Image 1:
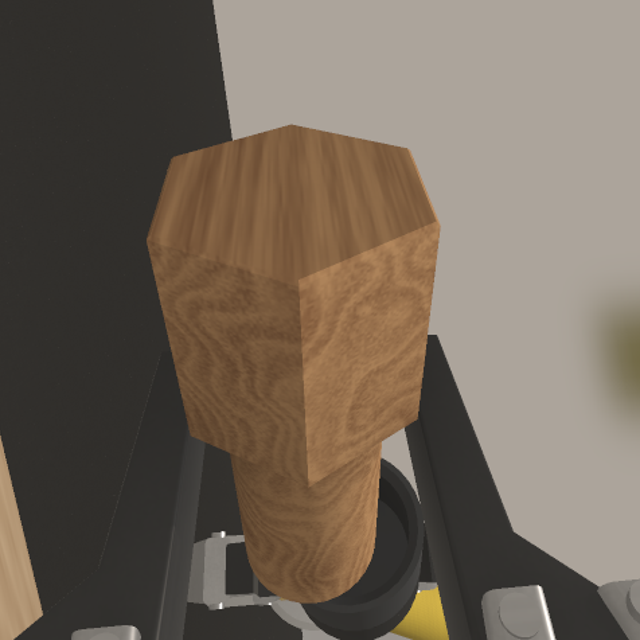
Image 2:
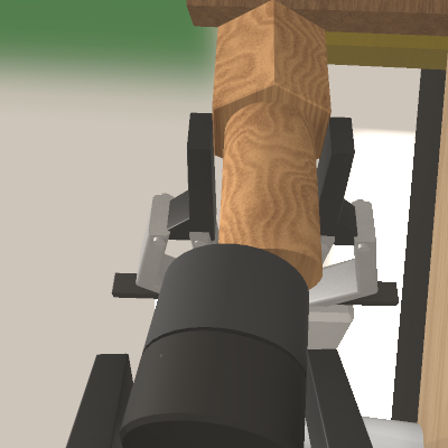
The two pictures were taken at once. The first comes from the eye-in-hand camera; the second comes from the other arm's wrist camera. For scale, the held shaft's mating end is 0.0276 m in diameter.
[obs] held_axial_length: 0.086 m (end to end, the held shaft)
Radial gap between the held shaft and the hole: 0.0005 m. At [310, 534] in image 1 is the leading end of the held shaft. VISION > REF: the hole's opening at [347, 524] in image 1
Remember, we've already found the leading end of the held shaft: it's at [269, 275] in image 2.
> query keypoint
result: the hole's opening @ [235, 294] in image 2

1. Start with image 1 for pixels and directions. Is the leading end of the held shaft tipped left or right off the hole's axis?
left
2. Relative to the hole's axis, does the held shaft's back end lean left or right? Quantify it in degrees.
right, 8°
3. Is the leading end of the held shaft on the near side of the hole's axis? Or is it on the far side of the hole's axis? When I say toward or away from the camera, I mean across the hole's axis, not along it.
near side
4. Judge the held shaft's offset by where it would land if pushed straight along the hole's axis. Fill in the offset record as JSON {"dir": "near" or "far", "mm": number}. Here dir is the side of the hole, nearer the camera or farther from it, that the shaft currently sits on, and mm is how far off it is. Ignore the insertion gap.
{"dir": "near", "mm": 2.4}
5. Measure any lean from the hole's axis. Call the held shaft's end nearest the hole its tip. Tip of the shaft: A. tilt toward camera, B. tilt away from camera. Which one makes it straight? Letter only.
B
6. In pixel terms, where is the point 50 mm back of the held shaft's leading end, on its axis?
[303, 373]
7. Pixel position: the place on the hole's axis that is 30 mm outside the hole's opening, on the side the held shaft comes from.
[337, 477]
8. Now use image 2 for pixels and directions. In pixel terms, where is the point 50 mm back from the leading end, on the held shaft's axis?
[269, 132]
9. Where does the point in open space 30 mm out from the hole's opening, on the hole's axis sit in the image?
[248, 211]
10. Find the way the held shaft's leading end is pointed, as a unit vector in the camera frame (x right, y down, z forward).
[-0.03, 0.88, -0.47]
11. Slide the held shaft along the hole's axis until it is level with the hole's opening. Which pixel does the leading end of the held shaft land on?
[265, 308]
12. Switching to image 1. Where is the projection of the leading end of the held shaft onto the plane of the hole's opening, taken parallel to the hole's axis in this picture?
[316, 548]
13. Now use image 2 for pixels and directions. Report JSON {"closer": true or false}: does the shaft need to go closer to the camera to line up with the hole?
{"closer": true}
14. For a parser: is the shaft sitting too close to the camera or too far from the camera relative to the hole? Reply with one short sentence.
It is too far from the camera.
